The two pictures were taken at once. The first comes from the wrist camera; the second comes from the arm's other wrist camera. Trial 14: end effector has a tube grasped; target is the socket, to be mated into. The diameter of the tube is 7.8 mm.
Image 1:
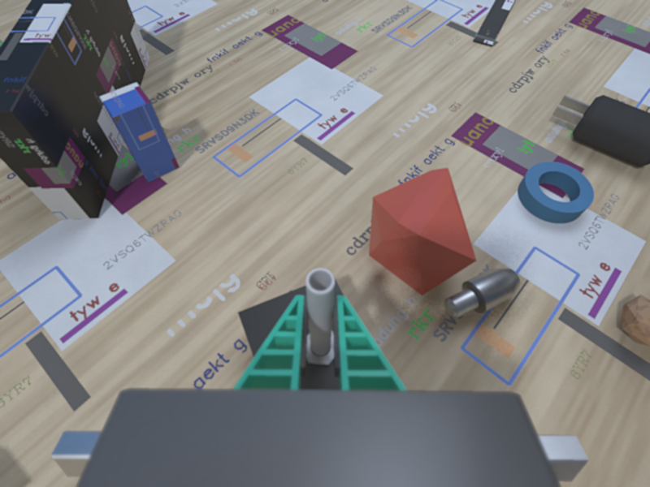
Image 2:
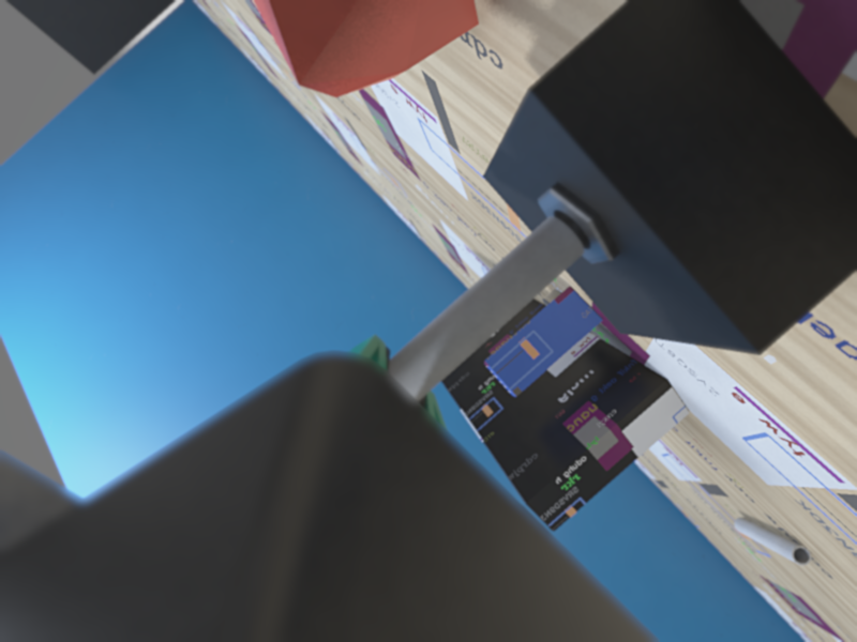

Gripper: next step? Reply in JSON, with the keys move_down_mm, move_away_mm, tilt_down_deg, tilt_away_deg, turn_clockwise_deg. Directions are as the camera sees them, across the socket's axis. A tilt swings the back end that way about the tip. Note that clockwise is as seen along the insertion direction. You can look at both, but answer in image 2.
{"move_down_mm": -0.1, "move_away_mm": 0.1, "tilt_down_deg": 0, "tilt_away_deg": 0, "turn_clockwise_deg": 0}
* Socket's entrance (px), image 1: (320, 346)
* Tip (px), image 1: (320, 345)
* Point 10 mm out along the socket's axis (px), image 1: (320, 337)
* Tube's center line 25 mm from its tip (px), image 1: (320, 322)
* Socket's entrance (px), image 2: (571, 229)
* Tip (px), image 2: (565, 235)
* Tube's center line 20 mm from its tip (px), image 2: (469, 321)
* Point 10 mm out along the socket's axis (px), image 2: (523, 272)
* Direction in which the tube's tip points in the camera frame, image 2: [0.74, -0.67, -0.01]
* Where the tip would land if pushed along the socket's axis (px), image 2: (572, 230)
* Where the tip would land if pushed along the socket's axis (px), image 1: (320, 346)
